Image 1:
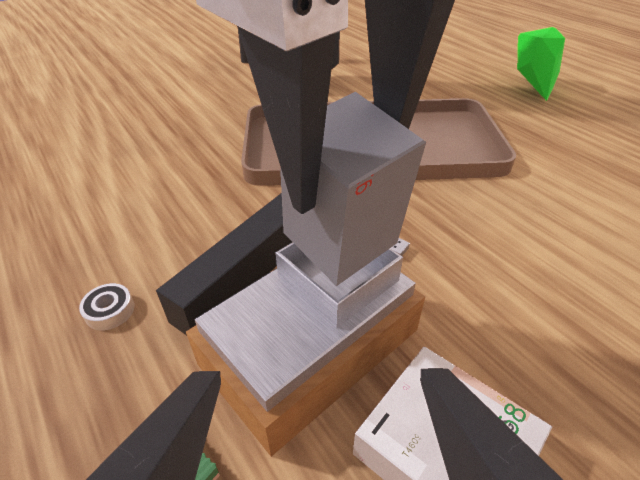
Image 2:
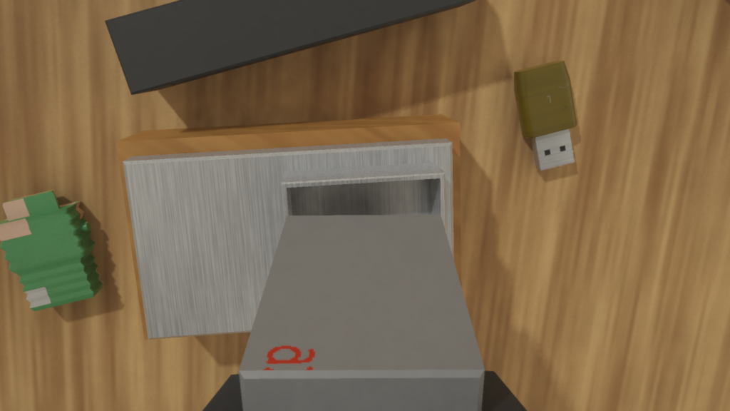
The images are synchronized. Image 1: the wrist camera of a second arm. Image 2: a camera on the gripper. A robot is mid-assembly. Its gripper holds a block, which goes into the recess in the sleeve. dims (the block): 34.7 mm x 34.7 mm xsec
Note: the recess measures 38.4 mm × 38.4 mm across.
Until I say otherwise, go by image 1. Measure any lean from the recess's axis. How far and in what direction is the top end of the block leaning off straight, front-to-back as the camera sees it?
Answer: 9° toward the camera

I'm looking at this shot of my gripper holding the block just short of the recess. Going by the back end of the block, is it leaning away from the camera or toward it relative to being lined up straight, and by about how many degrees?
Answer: Toward the camera, 9°

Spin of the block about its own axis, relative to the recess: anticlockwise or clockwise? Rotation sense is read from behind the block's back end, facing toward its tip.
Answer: Clockwise

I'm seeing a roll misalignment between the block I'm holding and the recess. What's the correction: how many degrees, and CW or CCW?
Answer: 2° CCW

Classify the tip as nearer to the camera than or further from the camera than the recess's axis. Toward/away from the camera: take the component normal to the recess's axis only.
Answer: Nearer

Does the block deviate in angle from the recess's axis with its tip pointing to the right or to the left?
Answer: Left

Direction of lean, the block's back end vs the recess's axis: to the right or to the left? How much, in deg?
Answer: 3 degrees right

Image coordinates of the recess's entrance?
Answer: (339, 254)

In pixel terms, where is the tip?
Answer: (340, 239)

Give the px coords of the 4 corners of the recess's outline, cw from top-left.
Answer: (279, 252), (340, 215), (399, 256), (337, 300)

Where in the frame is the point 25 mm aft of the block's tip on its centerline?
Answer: (344, 199)

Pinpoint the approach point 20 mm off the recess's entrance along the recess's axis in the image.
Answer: (340, 220)

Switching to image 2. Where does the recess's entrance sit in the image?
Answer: (367, 256)

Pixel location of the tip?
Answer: (364, 280)

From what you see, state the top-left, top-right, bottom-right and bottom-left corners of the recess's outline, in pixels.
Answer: (286, 187), (440, 178), (443, 320), (297, 331)

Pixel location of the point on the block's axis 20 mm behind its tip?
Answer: (364, 328)

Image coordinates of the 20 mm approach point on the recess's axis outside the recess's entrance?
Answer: (374, 284)

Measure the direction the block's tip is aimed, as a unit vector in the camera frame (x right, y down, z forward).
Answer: [0.00, -0.38, 0.93]

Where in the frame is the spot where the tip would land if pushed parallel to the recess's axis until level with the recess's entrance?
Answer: (361, 264)

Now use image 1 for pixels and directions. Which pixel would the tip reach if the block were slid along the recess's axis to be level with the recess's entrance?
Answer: (339, 258)

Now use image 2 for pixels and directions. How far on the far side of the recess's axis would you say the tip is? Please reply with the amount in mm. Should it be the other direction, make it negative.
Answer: 2

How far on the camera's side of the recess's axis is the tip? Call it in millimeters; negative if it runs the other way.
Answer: -2
